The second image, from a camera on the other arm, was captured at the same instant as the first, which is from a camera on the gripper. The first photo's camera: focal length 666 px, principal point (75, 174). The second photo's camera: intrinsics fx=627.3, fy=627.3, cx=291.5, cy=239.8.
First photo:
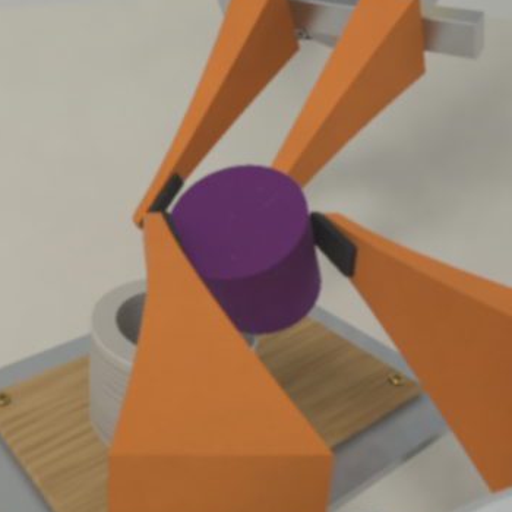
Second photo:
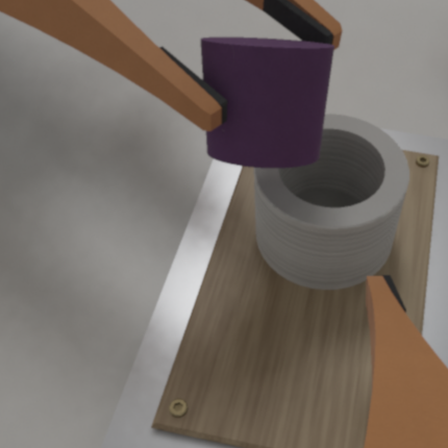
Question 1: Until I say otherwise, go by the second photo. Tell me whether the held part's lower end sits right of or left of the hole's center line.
left
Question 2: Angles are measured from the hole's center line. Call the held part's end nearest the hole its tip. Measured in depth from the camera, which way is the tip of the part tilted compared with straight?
Toward the camera
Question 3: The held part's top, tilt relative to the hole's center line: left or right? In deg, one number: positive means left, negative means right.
-0.6
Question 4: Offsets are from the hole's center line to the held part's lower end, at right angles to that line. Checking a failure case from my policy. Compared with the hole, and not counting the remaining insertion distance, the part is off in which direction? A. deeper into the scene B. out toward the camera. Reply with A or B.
B
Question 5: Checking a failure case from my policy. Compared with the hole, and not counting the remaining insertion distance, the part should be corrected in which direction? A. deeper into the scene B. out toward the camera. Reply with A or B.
A
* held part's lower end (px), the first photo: (262, 283)
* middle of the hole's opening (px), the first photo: (172, 320)
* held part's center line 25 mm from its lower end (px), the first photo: (235, 220)
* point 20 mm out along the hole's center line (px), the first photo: (177, 251)
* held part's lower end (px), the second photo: (263, 154)
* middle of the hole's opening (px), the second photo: (331, 166)
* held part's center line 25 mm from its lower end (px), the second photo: (267, 45)
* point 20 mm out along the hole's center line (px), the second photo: (337, 109)
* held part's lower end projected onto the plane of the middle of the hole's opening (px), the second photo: (264, 193)
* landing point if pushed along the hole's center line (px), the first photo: (255, 334)
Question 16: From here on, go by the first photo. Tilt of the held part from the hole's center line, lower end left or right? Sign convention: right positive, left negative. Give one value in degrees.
18.4
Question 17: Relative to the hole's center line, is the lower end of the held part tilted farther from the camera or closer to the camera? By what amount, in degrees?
farther, 27.6°
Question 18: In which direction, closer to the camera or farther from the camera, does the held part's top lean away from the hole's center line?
closer
